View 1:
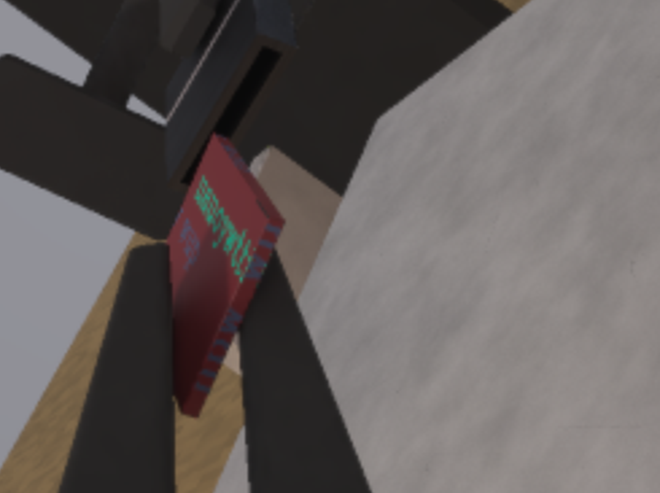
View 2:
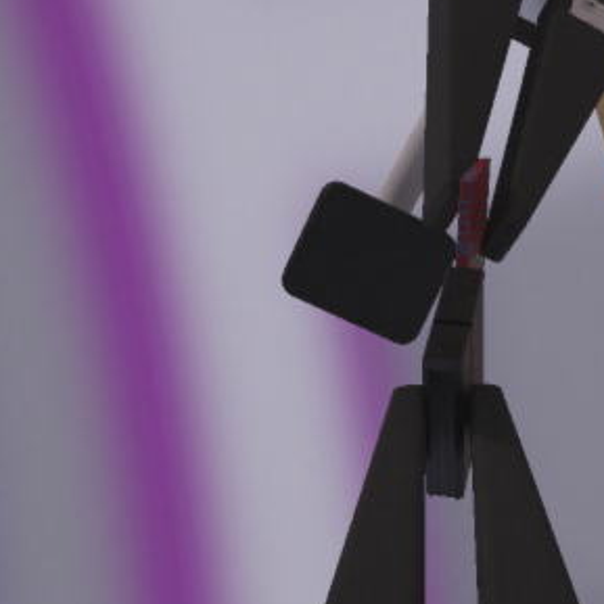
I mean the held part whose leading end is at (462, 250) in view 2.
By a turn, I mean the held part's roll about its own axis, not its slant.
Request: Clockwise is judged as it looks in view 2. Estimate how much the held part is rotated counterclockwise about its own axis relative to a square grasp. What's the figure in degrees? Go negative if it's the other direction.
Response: 26
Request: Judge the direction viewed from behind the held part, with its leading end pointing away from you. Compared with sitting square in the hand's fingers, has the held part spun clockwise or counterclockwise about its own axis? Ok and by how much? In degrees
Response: 26° clockwise
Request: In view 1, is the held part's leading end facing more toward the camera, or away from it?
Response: Away
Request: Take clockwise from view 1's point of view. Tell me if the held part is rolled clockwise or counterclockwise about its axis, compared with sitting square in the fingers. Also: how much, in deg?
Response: 26° clockwise
